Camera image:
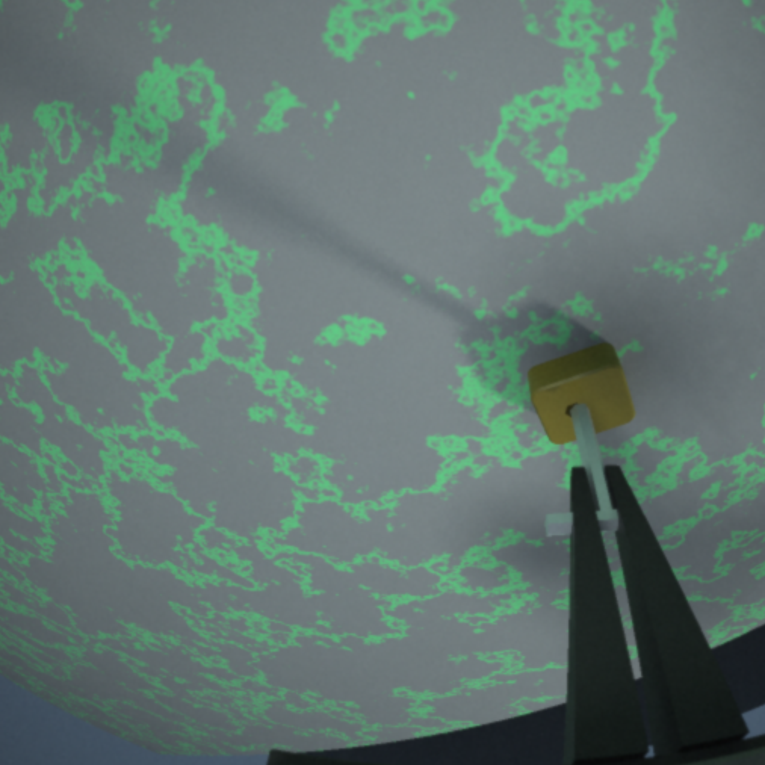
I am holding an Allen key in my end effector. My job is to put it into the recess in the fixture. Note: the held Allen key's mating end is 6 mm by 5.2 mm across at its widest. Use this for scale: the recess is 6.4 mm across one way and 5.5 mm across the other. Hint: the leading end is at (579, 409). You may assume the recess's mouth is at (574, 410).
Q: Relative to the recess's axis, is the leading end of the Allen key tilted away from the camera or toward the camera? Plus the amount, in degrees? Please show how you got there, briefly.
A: If it were straight, the Allen key would be seen about 43° from end-on
It's seen about 43° from end-on
Its rear end leans 43 - 43 = 0°
Answer: 0 deg

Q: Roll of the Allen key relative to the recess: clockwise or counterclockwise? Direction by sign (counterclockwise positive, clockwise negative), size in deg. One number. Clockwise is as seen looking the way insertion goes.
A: -21

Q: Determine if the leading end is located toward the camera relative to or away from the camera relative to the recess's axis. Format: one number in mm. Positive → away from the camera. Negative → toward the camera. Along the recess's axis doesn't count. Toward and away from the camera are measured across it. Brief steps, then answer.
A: Leading end at (579, 409), recess at (574, 410)
Gap along the axis ≈ 4.7 mm
Pushed straight in, it lands at (577, 399)
Its miss has a component of 9.5 px toward the camera
Scale that way ≈ 2.33 px/mm
Offset = 9.5 / 2.33 = 4.1 mm
Answer: -4.1
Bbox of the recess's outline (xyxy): [565, 403, 583, 417]
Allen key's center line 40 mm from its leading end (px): (603, 512)
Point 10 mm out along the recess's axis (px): (579, 431)
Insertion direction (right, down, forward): [-0.02, -0.55, 0.83]
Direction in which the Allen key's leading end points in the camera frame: [-0.02, -0.55, 0.83]
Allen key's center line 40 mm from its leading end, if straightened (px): (603, 512)
